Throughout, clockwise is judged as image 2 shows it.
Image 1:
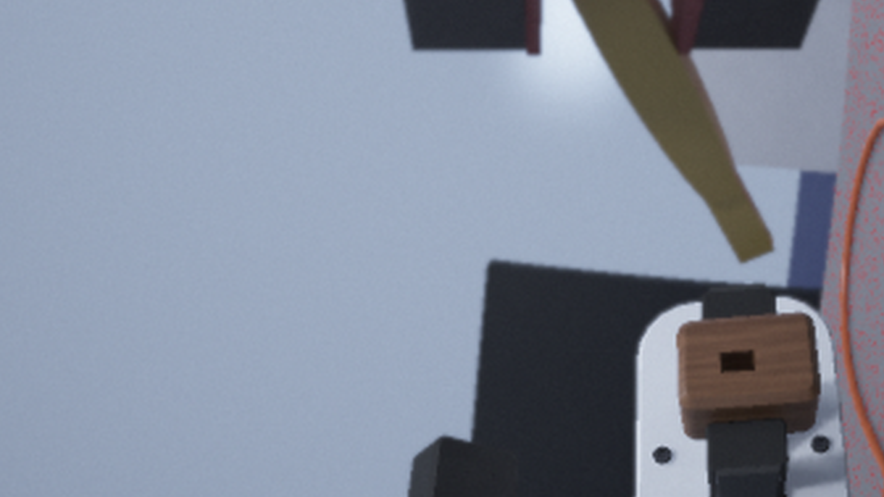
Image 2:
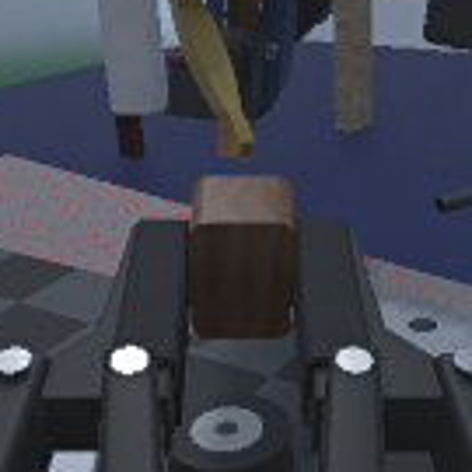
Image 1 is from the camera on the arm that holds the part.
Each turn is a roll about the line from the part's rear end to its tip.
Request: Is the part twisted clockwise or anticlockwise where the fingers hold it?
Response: anticlockwise
